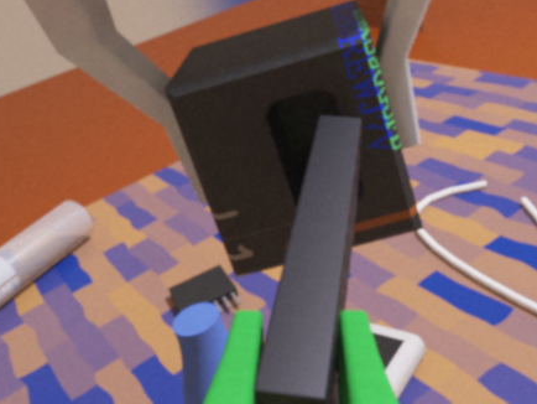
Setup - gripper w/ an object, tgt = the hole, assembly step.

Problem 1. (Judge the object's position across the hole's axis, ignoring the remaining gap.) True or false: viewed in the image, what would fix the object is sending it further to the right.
False

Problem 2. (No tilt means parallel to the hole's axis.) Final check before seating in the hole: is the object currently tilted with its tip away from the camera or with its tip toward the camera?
It is tilted with its tip 9° toward the camera.

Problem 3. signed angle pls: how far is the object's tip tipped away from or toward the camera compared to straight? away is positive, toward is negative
-9°

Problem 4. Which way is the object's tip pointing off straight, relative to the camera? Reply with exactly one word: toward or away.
toward

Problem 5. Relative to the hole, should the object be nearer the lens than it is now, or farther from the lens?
Farther

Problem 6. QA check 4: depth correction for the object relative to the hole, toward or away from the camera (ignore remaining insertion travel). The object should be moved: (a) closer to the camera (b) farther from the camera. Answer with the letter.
b

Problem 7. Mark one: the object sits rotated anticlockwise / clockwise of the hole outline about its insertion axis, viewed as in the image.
clockwise

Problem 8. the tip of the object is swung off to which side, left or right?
right

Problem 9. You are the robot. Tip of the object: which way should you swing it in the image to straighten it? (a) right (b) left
b
